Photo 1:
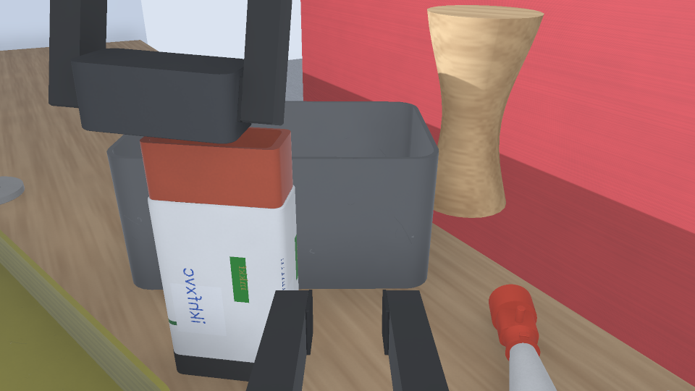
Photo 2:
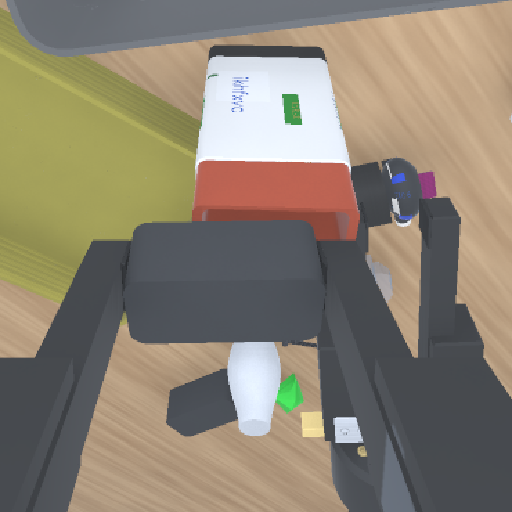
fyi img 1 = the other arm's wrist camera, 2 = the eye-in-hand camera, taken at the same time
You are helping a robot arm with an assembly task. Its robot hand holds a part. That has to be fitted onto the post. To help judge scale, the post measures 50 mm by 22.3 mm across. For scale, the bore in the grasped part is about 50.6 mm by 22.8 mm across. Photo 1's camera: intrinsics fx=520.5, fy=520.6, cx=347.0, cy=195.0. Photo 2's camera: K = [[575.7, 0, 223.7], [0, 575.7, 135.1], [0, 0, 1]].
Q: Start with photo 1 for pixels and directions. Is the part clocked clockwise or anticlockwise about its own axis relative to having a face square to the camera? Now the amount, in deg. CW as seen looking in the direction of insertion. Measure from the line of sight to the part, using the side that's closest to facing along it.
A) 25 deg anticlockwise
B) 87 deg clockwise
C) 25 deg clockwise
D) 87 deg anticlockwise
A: C

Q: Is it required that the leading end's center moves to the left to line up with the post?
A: no

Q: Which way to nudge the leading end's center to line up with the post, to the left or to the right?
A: right

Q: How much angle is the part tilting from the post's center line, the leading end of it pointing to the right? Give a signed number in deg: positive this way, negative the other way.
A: -3

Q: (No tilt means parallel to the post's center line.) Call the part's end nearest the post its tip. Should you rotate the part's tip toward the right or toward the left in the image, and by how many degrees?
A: Toward the right, 3°
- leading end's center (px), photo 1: (169, 125)
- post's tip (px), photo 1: (217, 135)
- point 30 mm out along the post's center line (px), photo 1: (208, 50)
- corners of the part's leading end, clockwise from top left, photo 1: (75, 129), (115, 108), (254, 121), (232, 145)
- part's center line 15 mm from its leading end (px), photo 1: (166, 83)
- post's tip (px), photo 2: (274, 234)
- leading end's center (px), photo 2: (223, 252)
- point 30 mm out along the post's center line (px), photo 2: (278, 315)
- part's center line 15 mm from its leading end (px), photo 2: (224, 290)
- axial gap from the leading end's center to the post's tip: 4.2 mm
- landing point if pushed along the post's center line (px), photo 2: (224, 242)
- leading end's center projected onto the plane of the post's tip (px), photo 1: (171, 136)
